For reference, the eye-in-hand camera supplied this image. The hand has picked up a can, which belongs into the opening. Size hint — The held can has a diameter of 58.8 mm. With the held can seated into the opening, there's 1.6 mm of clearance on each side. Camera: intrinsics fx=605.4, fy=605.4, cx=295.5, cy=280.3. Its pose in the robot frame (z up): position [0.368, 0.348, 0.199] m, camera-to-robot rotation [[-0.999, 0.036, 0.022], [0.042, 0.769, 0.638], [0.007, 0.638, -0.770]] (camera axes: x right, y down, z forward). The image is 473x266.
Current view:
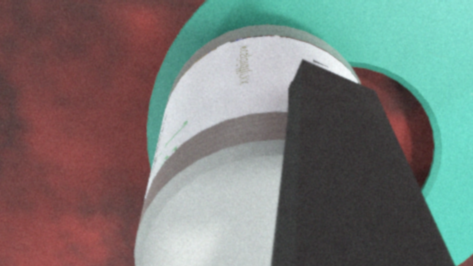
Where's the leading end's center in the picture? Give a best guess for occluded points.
x=267, y=126
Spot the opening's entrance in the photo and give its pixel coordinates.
x=339, y=162
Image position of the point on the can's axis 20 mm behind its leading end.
x=270, y=159
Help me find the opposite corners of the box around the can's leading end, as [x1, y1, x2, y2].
[173, 30, 359, 205]
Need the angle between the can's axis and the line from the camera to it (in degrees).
25
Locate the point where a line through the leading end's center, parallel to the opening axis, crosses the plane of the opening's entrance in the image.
x=268, y=112
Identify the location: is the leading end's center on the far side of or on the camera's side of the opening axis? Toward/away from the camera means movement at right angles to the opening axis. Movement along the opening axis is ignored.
camera's side
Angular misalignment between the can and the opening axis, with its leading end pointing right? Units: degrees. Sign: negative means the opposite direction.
-3
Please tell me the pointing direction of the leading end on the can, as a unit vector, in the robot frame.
[0.06, -0.01, -1.00]
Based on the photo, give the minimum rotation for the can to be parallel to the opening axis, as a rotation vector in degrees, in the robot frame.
[0, 3, 0]
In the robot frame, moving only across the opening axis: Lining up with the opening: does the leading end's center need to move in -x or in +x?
-x
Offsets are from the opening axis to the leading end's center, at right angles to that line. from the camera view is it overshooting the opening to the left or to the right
to the left
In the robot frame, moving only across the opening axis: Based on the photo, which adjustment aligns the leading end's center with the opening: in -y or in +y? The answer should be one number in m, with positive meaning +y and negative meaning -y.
0.0185
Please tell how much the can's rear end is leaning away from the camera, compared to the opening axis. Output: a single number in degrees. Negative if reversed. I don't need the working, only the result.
0
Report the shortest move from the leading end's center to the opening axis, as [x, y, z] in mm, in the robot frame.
[-21.8, 18.5, 0.0]
